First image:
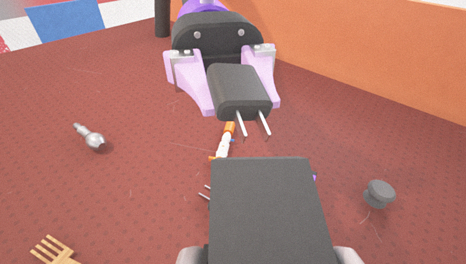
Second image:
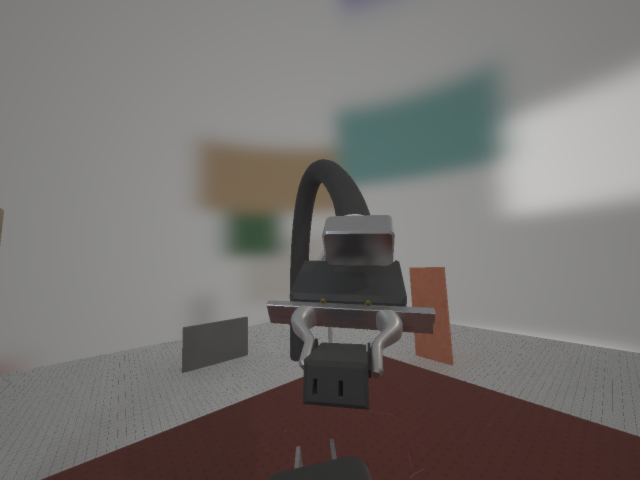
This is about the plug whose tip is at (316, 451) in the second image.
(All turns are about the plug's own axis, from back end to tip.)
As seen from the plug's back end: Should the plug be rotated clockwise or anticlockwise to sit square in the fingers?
clockwise
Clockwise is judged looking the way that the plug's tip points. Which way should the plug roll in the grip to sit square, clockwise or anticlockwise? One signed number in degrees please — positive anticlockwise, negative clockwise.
-9.5
